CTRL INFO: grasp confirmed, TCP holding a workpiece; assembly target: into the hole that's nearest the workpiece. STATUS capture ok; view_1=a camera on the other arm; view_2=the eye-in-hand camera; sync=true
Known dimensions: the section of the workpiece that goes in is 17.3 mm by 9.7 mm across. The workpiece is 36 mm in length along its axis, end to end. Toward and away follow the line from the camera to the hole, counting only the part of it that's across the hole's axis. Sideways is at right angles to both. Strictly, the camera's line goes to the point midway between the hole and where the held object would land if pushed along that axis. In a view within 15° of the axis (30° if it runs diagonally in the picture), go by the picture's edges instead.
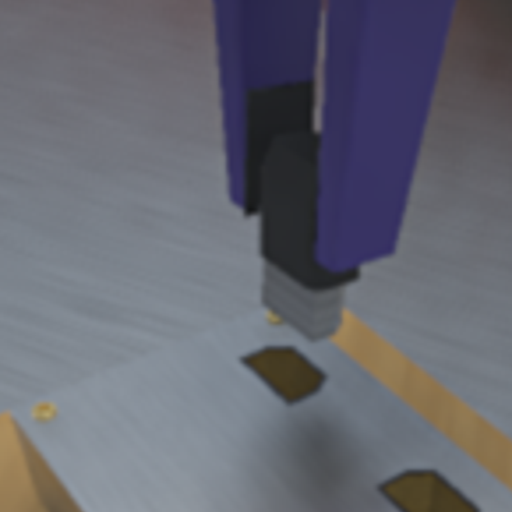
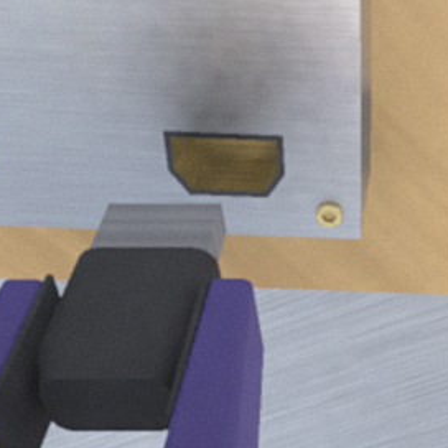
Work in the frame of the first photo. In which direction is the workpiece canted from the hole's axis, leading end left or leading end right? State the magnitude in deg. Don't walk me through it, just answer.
left, 5°
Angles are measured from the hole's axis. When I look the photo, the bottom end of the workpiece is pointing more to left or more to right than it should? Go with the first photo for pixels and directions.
left
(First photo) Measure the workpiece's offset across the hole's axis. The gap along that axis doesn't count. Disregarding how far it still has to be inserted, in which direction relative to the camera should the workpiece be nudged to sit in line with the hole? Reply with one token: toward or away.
away
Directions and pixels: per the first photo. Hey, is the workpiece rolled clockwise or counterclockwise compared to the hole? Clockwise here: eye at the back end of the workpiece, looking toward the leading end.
counterclockwise
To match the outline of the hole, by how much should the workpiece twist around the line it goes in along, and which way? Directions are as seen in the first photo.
Clockwise, 2°.
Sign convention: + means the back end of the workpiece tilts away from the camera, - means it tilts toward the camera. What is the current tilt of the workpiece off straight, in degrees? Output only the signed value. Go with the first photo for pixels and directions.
+4
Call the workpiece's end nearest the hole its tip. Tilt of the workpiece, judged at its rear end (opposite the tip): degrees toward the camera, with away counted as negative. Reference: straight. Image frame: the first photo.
-4°
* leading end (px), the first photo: [305, 317]
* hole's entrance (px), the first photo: [286, 371]
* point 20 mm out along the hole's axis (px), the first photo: [282, 295]
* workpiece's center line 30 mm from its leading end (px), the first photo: [314, 179]
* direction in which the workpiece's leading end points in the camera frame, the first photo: [-0.11, 0.79, 0.60]
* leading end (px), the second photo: [171, 225]
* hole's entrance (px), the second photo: [226, 165]
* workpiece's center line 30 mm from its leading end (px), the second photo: [121, 370]
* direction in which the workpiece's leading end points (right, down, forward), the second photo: [-0.01, -0.63, 0.78]
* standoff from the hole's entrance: 17 mm
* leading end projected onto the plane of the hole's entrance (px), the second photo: [195, 172]
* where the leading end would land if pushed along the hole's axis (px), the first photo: [307, 380]
